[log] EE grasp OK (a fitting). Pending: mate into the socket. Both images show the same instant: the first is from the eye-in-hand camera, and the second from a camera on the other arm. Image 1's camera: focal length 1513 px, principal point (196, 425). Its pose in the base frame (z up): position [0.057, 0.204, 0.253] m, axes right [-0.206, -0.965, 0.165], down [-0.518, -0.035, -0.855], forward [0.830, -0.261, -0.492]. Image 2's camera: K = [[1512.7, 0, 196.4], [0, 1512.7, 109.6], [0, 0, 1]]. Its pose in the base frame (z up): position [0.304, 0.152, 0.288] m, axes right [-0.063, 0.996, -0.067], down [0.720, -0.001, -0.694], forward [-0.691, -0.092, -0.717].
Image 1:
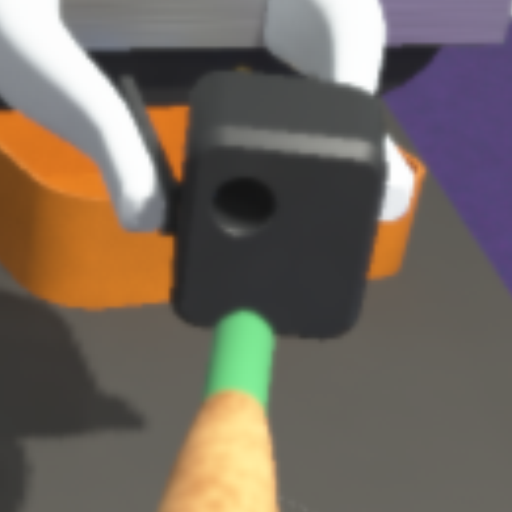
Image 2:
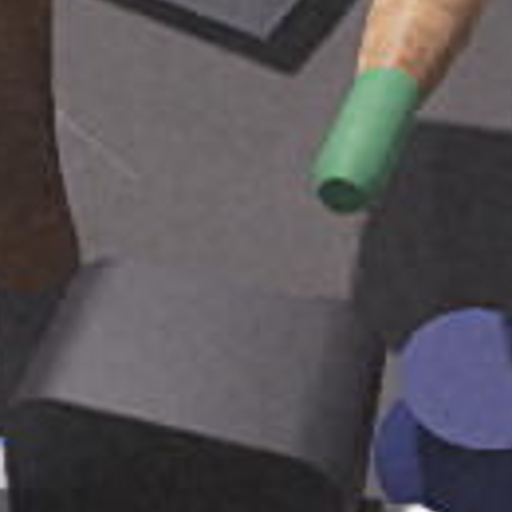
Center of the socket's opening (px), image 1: (243, 206)
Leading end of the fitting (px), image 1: (244, 328)
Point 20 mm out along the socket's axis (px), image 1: (243, 294)
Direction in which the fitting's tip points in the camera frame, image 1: [0.10, -0.60, 0.79]
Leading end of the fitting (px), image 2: (341, 196)
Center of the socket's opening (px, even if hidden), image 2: (286, 370)
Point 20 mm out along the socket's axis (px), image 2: (335, 218)
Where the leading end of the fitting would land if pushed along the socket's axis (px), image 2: (281, 381)
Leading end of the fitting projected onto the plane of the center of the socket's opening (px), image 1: (244, 215)
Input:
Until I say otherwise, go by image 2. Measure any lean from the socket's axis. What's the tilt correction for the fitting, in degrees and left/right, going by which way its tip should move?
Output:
4.5° right
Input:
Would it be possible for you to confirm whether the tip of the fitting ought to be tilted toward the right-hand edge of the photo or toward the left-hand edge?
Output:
It ought to be tilted toward the right-hand edge.
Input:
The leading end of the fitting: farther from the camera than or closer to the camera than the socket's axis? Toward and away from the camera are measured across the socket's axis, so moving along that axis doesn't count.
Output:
Farther
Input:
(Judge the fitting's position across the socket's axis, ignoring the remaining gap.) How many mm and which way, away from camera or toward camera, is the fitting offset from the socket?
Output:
1.4 mm away from the camera.
